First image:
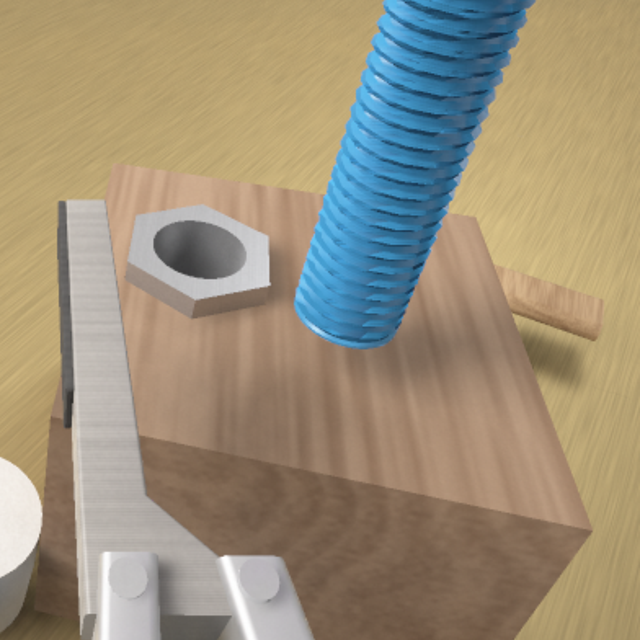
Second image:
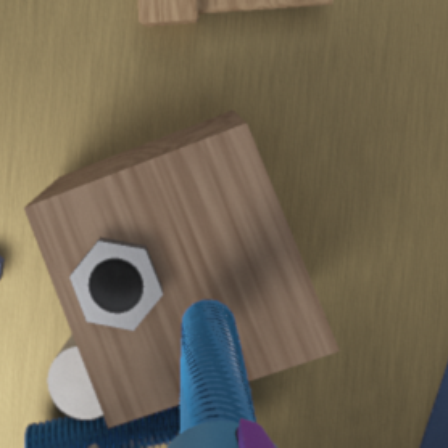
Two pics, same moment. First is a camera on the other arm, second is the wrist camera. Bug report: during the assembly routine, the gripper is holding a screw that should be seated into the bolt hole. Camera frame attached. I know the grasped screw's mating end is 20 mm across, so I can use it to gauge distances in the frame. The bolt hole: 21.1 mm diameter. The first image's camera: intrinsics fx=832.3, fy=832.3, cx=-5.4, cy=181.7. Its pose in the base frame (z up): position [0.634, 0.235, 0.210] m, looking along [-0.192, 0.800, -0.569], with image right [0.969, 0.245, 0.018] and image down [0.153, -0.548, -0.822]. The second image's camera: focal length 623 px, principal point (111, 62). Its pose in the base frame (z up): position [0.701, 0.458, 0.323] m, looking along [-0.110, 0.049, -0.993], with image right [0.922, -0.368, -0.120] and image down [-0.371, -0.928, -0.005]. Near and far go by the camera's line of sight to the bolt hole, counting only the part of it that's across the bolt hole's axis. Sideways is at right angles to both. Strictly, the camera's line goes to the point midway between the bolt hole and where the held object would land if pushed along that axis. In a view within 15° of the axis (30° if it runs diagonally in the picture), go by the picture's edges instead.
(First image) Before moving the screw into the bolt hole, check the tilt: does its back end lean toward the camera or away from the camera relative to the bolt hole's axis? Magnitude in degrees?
0°
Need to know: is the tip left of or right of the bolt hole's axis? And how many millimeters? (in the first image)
Right, 31.4 mm
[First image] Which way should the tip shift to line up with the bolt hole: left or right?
Left
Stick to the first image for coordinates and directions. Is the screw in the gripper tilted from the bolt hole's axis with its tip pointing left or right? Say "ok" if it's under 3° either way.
ok
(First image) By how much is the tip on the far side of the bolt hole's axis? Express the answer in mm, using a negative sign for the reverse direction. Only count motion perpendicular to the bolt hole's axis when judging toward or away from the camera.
-17.3
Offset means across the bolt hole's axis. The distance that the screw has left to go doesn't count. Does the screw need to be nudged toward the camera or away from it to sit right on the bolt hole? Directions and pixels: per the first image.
Away from it
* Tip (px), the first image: (344, 315)
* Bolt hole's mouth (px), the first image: (199, 248)
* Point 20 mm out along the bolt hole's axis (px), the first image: (214, 176)
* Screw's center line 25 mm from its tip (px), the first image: (380, 213)
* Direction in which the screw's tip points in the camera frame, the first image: [-0.02, 0.82, 0.57]
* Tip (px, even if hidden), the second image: (208, 325)
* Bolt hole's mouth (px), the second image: (115, 285)
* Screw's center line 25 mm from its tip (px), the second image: (211, 358)
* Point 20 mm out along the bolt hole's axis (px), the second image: (109, 306)
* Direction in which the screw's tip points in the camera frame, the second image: [0.12, 0.00, 0.99]
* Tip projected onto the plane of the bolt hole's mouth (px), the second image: (208, 317)
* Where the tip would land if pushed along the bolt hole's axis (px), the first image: (335, 340)
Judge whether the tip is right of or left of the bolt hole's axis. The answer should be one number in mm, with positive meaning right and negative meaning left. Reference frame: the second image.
35.2
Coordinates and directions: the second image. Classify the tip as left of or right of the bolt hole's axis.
Right
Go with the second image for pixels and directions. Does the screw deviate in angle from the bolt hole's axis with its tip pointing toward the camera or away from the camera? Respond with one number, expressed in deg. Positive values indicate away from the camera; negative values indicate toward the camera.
0
